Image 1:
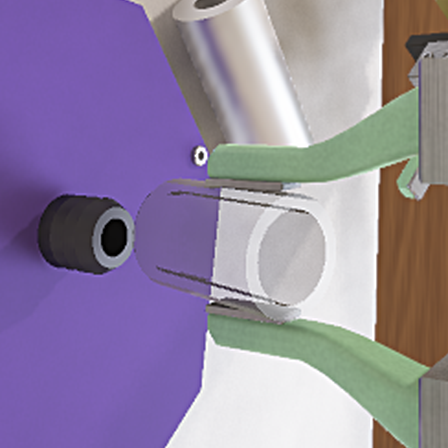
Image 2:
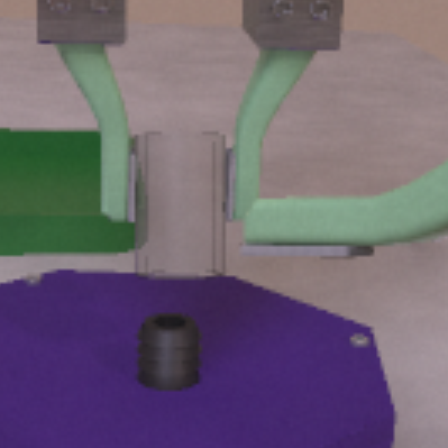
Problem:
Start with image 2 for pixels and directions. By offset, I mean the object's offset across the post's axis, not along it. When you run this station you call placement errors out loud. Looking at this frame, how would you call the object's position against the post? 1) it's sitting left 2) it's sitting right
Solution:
2

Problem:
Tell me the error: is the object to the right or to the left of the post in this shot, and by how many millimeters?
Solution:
To the right, 2.1 millimeters

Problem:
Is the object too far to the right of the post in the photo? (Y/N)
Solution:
Y

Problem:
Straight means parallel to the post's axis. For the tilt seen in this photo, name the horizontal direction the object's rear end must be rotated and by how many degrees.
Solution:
Right, 2.1°

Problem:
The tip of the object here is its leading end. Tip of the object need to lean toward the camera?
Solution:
No

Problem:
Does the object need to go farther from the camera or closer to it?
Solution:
Farther from the camera, by 3.4 mm.

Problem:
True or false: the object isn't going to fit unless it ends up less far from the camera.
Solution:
False

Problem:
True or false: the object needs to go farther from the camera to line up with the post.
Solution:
True
